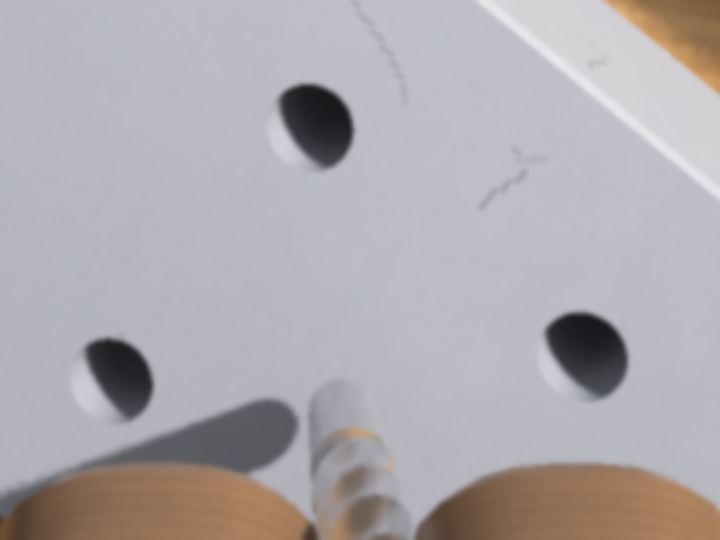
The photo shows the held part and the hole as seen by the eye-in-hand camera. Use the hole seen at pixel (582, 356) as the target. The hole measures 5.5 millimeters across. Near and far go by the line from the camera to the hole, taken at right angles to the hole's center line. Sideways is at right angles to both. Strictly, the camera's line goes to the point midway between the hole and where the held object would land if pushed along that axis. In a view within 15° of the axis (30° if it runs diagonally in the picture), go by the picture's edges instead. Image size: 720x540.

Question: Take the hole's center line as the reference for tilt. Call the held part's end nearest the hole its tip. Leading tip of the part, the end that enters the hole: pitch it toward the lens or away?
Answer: Toward the lens

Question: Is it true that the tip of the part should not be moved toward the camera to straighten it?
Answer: No

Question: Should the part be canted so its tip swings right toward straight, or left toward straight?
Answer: Right

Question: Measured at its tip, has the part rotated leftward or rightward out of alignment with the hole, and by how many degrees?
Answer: Leftward, 6°

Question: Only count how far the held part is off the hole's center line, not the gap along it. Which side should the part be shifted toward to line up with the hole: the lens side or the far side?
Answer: the lens side

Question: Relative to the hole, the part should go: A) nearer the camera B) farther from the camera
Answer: A

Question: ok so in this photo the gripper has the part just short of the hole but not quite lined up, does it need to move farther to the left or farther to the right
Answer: farther to the right

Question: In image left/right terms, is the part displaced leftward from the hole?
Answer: Yes

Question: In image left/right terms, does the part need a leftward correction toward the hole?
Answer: No
